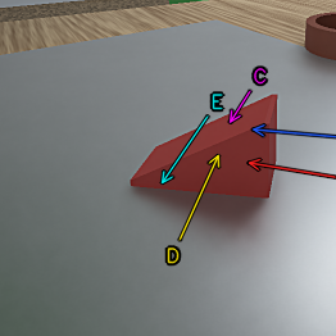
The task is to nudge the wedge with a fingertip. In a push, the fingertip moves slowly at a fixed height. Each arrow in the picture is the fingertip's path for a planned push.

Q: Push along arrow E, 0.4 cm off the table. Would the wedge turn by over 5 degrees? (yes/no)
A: yes
